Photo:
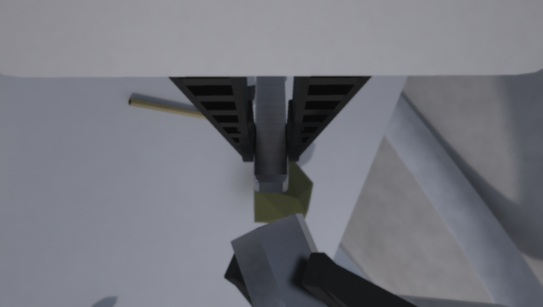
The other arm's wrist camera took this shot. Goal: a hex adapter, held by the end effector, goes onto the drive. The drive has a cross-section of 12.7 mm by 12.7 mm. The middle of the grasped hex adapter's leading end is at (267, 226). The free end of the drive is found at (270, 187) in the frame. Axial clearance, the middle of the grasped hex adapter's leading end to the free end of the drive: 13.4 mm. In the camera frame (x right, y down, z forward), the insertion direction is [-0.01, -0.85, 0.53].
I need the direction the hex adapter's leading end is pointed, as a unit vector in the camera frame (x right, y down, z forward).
[-0.37, -0.89, 0.26]
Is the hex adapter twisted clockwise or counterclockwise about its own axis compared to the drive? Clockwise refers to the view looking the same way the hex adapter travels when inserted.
clockwise
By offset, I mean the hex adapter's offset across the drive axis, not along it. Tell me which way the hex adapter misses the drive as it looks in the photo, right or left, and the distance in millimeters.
Left, 1.2 millimeters
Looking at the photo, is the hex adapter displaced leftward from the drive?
Yes
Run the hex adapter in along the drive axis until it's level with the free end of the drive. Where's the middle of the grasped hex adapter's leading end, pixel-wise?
(267, 192)
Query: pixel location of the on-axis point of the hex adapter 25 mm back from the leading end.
(295, 297)
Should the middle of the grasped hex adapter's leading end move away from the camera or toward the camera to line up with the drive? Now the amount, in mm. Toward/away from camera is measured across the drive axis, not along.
toward, 3.7 mm
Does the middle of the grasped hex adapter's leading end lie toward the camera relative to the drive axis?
no
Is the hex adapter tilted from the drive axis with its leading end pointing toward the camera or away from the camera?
toward
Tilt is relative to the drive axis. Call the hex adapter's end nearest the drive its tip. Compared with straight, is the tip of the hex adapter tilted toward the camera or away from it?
The tip is tilted 15° toward the camera.
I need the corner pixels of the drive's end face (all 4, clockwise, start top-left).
(256, 181), (285, 181), (284, 193), (257, 193)
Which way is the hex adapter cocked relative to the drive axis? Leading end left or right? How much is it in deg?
left, 22°
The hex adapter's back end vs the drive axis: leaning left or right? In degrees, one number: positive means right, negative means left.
+22
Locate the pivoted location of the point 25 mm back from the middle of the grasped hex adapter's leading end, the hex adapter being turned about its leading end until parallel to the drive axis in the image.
(267, 304)
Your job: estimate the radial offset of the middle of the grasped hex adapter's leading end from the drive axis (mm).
3.9 mm
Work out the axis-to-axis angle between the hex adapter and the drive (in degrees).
26°
